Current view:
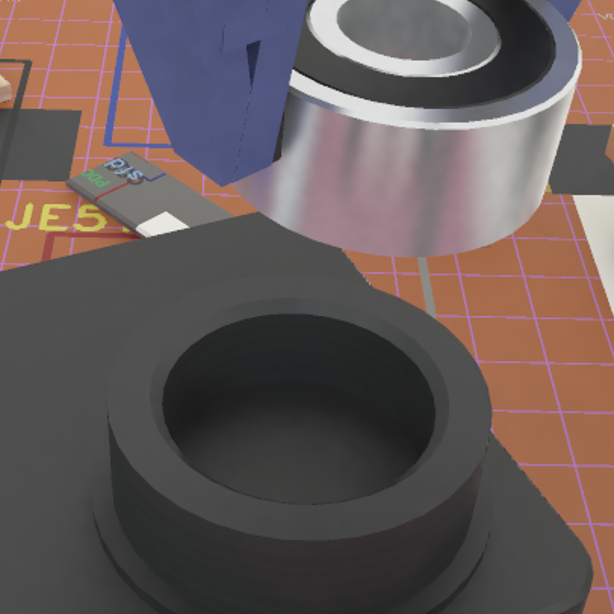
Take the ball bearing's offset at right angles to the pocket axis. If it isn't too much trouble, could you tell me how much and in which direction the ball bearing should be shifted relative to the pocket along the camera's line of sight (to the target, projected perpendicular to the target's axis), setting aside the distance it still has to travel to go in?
3.4 mm away from the camera
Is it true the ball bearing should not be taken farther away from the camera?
No
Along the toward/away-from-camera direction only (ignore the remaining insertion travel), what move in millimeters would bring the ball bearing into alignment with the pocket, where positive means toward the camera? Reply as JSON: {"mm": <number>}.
{"mm": -3.4}
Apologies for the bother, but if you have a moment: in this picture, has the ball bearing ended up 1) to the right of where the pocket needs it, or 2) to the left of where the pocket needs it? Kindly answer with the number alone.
1
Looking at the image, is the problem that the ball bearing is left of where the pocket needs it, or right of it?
It's right of it.
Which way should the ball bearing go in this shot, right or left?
It should go left.
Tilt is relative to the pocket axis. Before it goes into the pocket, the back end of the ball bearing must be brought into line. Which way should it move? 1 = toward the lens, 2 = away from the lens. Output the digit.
2
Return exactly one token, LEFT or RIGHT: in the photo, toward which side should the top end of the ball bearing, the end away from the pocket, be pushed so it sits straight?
LEFT
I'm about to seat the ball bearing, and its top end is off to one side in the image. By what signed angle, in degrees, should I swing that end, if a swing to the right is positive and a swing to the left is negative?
-3°
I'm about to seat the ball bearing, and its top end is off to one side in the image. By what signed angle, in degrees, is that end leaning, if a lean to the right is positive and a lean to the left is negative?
3°
